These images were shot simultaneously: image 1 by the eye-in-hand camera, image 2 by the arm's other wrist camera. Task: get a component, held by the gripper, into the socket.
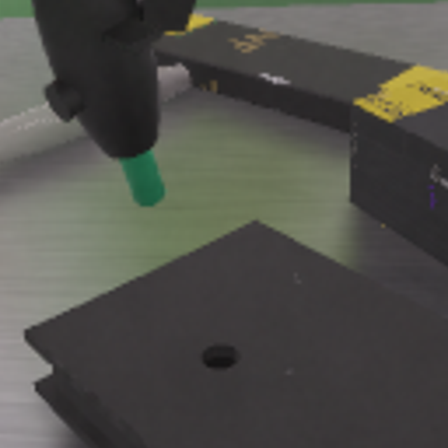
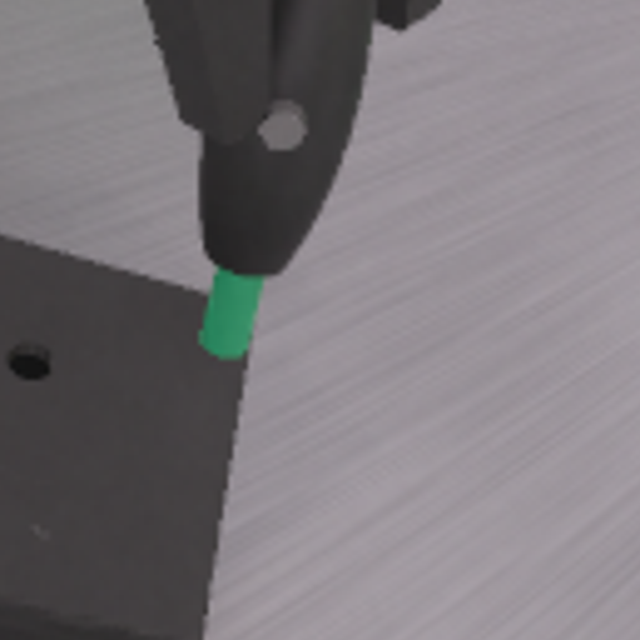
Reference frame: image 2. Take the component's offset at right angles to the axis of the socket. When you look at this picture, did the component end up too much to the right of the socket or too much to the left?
right
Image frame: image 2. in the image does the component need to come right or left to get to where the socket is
left
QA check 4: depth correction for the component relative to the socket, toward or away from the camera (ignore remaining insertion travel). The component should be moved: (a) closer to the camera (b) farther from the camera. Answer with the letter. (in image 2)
b
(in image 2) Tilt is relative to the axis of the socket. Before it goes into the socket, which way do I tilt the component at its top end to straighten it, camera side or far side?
Camera side
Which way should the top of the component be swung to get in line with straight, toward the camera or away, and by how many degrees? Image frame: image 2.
Toward the camera, 15.1°
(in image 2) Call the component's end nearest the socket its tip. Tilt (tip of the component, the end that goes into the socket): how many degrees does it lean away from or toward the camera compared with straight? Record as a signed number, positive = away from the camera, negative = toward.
-15.1°
